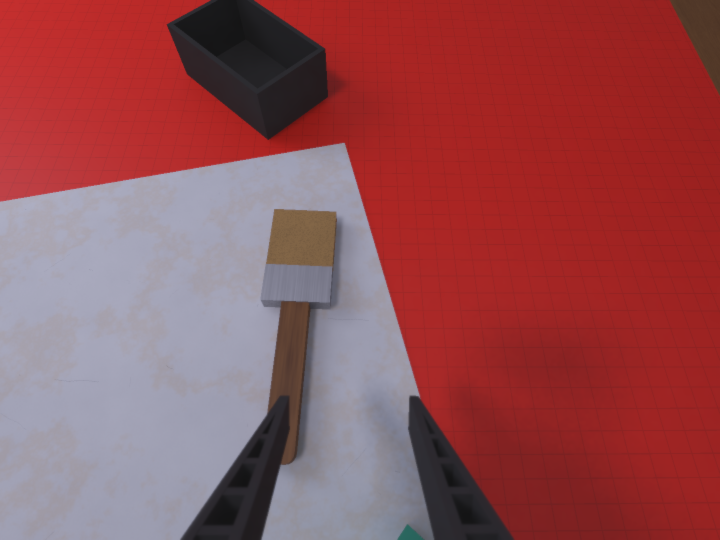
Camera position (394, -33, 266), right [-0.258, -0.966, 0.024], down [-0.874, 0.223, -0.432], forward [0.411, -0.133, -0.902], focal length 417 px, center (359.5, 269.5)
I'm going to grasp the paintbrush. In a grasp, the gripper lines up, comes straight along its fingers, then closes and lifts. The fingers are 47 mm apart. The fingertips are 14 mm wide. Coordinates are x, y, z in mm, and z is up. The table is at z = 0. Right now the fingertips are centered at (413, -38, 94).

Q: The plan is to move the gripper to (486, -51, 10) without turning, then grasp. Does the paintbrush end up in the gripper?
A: No.
